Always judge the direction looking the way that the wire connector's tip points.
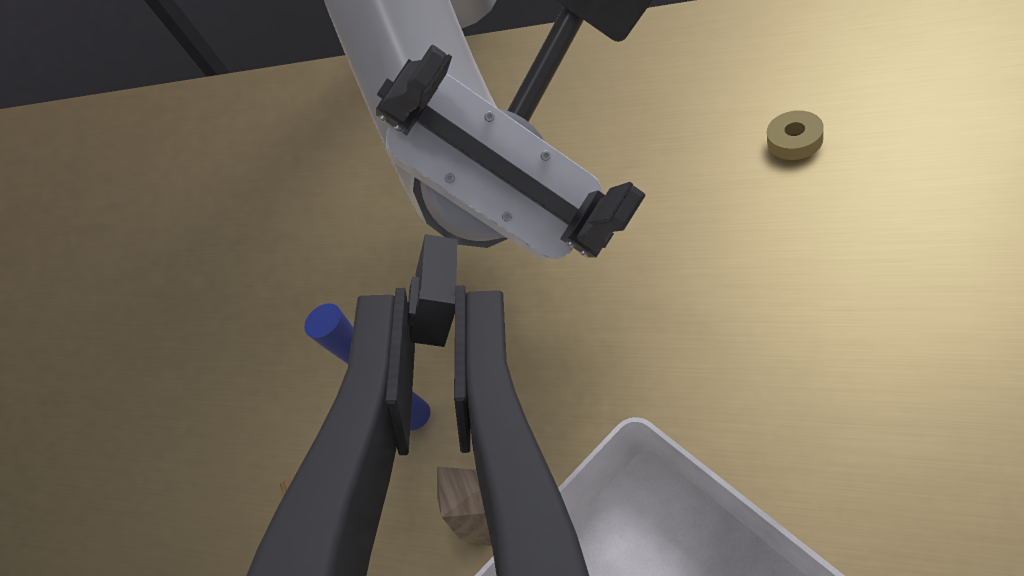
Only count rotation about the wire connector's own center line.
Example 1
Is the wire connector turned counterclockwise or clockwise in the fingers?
Clockwise

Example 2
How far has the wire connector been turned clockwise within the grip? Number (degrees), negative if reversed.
15.5
